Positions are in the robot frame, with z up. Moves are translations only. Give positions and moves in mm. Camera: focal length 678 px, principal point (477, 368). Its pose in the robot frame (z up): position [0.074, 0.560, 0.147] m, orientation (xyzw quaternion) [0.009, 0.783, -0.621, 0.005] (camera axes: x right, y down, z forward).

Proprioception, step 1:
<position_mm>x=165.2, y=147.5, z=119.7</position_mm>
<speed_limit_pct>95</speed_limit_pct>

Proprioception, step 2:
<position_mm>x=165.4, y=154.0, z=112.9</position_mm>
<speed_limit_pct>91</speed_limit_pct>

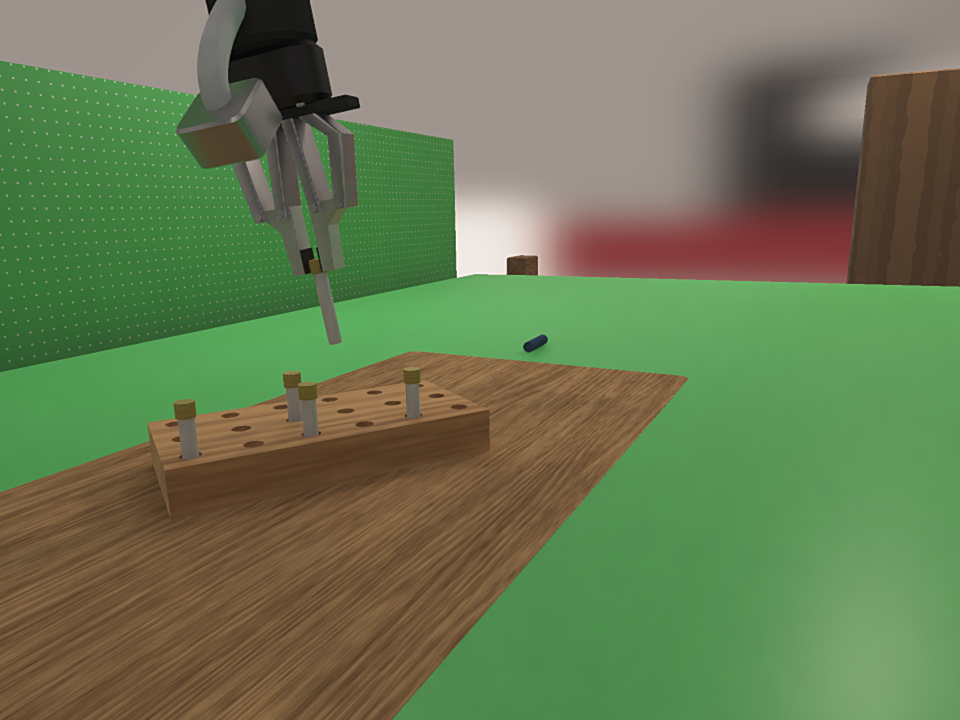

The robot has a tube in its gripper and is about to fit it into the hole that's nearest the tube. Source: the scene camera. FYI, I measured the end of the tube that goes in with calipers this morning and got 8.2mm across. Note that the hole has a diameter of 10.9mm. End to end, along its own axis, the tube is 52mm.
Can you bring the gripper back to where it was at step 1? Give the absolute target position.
x=165.2, y=147.5, z=119.7
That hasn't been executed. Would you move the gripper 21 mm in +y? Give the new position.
x=165.4, y=175.0, z=112.9
